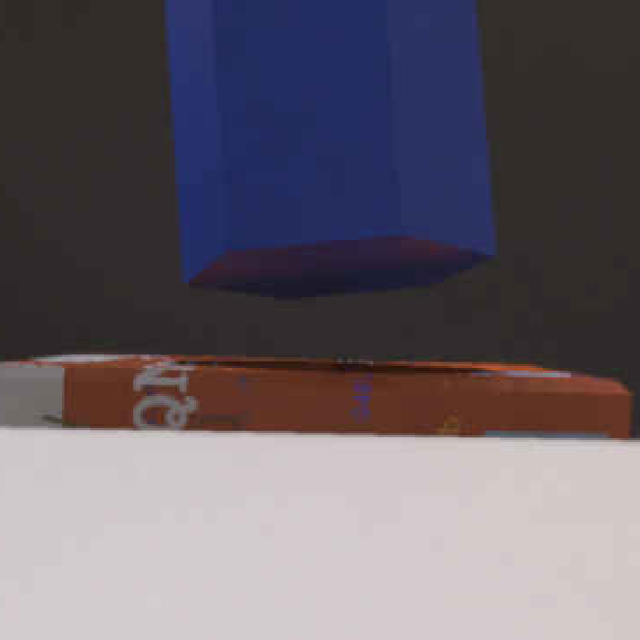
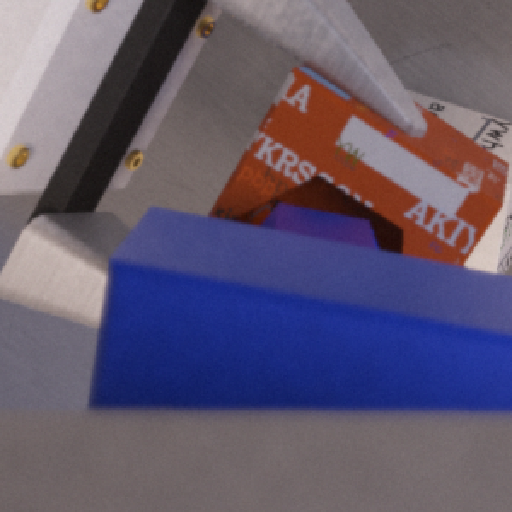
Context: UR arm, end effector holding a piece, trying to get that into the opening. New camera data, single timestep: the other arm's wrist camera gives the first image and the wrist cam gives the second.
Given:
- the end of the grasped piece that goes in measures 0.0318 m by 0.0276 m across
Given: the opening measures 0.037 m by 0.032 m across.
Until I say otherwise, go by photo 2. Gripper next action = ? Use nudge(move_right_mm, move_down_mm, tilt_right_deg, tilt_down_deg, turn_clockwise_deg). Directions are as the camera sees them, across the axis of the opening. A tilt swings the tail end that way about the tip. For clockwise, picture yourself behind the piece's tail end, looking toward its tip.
nudge(-0.5, -0.3, -10, 0, 20)
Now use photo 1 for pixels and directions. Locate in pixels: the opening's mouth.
[335, 366]
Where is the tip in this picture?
[338, 270]
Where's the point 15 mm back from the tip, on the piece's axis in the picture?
[327, 125]
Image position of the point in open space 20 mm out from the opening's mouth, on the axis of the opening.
[340, 165]
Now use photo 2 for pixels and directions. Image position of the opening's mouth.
[316, 273]
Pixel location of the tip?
[309, 287]
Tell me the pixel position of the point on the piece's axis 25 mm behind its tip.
[309, 322]
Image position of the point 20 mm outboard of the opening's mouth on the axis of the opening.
[296, 299]
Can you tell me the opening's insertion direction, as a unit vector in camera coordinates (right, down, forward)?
[0.10, -0.30, 0.95]
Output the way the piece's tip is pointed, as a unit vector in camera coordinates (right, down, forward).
[-0.07, -0.30, 0.95]
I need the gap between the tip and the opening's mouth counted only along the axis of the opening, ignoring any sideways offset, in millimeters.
9.6 mm
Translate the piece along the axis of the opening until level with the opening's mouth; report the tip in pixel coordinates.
[319, 275]
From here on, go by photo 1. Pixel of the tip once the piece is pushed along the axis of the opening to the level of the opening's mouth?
[336, 365]
